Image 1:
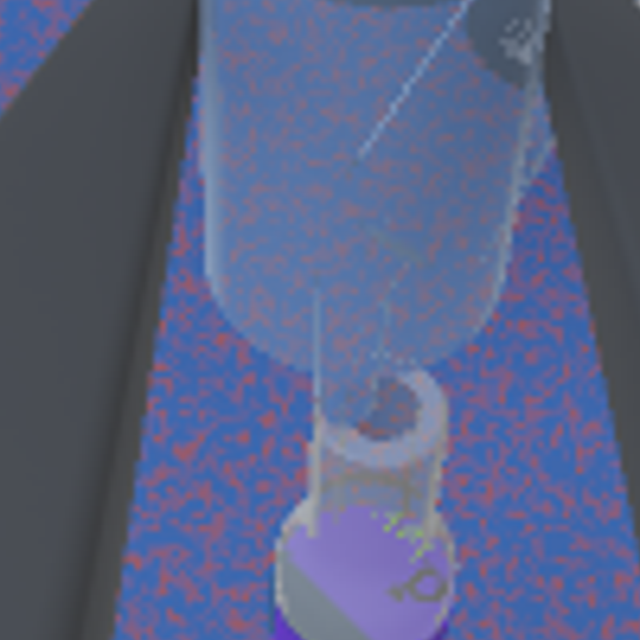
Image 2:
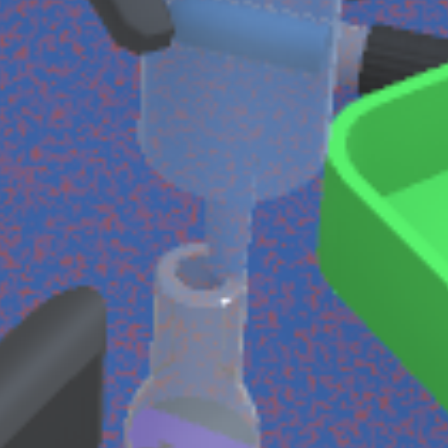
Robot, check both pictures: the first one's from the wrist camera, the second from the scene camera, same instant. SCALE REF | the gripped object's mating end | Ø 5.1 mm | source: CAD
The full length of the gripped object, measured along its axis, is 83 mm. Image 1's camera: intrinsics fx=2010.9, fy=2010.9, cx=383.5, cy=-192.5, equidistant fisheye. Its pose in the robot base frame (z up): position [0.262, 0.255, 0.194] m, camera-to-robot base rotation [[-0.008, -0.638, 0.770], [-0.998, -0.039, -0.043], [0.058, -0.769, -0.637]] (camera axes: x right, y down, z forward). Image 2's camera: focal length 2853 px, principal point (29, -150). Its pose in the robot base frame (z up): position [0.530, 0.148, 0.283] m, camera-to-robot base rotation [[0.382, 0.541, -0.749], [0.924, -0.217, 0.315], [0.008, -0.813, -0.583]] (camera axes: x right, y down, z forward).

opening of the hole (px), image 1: (382, 408)
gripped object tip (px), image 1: (344, 401)
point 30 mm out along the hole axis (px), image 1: (411, 127)
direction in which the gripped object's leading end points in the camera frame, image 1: [-0.05, 0.76, 0.65]
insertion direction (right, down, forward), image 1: [-0.06, 0.77, 0.64]
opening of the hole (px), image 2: (201, 272)
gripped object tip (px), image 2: (226, 266)
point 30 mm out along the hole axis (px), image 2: (214, 48)
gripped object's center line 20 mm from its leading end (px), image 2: (234, 118)
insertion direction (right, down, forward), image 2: [-0.01, 0.81, 0.58]
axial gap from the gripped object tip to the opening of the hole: 0.2 mm
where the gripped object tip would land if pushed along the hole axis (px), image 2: (226, 267)
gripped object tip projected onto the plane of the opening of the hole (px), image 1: (344, 403)
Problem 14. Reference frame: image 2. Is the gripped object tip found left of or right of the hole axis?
right
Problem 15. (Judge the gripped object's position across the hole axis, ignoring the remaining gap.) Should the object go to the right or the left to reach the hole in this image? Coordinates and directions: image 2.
The left
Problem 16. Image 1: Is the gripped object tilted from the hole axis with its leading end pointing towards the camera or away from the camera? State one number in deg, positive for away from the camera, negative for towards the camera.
1
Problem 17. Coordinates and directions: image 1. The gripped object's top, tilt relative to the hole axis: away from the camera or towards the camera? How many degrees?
1° towards
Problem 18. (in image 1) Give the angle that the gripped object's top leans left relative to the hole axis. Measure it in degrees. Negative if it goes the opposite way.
0
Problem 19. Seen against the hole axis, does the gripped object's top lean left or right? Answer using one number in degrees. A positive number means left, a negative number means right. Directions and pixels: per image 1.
0
